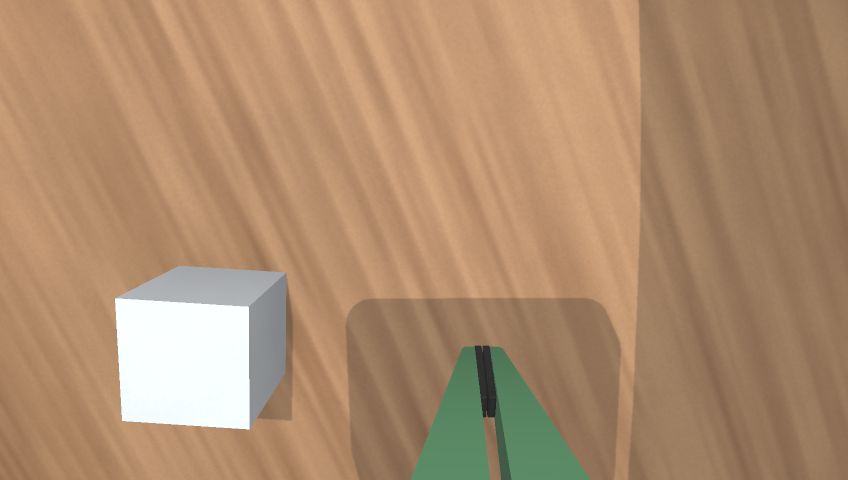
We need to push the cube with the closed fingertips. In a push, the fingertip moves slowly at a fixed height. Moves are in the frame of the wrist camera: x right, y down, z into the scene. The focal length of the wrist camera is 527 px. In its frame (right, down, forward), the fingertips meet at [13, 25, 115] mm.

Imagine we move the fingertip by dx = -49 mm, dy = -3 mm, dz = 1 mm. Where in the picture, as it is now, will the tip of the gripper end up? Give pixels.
[255, 341]

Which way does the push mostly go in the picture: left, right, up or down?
left

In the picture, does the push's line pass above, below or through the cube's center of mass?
Through it

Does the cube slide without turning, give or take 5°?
Yes.
